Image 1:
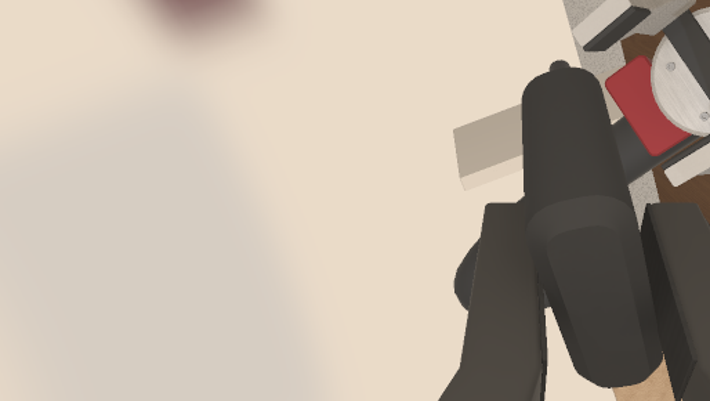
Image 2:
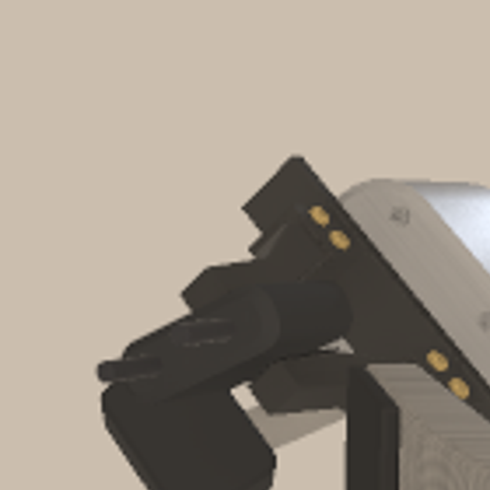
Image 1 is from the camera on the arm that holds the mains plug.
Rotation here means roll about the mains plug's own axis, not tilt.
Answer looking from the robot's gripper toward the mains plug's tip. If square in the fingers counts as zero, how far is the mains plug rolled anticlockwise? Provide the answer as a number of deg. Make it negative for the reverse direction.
16

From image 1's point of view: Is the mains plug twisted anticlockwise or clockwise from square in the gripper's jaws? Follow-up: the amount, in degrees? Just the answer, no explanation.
Anticlockwise, 16°

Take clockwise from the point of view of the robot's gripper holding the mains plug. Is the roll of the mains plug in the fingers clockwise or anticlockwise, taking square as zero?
Anticlockwise

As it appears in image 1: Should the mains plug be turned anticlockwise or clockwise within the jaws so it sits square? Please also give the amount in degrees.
Clockwise, 16°
